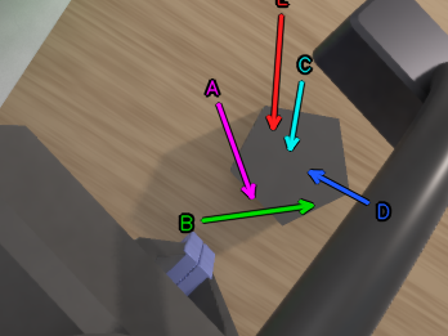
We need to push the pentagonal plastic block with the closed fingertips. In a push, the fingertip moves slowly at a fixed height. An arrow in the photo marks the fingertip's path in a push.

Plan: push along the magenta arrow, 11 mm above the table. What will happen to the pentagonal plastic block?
It slides, and turns counterclockwise by about 40° (seen from above).
